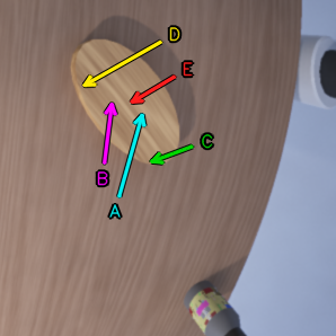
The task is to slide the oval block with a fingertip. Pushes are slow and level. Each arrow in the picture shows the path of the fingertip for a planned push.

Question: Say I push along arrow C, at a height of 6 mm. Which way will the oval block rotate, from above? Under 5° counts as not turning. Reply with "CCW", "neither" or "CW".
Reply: CW
